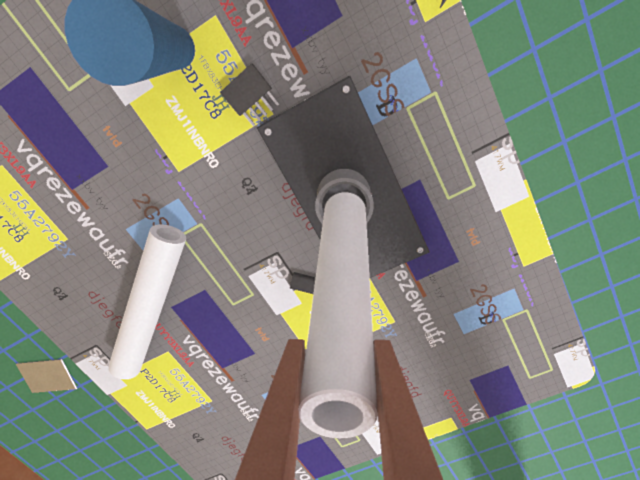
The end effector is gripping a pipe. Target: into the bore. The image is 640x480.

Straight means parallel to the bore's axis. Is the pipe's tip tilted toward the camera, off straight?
Yes.

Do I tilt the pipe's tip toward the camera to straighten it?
No.

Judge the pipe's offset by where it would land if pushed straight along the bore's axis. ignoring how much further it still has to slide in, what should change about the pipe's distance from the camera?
make it closer

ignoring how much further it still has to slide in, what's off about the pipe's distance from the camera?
it's too far

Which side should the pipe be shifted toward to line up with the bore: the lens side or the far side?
the lens side

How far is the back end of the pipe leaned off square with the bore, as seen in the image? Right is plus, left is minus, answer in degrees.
-2.3°

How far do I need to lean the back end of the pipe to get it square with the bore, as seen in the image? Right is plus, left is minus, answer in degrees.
2.3°

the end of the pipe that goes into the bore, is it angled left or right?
right
